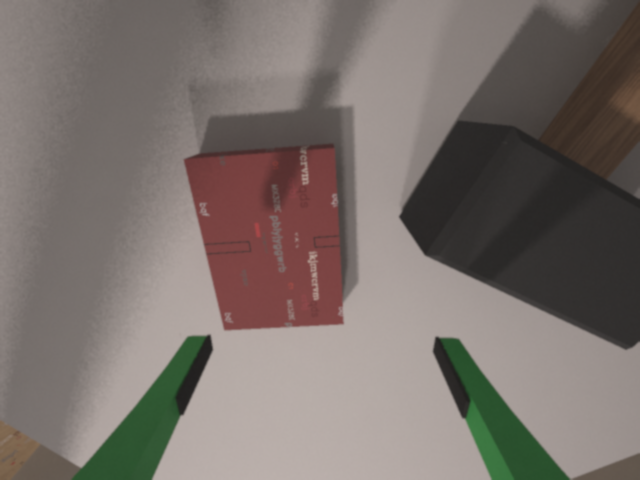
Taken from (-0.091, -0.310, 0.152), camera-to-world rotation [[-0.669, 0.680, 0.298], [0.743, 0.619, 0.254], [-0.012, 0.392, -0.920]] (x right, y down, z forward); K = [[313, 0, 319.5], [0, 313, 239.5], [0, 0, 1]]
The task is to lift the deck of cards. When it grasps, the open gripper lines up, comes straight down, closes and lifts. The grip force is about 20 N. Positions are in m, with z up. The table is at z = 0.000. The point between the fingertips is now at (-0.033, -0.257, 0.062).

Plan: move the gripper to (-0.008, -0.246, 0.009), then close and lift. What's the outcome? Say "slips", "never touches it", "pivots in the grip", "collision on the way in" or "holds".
collision on the way in

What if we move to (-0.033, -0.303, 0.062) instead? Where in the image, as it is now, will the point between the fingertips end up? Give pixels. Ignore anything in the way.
(216, 265)

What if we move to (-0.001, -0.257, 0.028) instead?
(279, 332)

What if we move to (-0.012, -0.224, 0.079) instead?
(352, 458)

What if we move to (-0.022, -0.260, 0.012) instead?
(304, 284)

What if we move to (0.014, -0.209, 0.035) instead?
(330, 409)

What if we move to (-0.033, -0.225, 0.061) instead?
(383, 385)

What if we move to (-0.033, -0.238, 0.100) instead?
(375, 479)

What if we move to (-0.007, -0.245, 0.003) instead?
(308, 308)
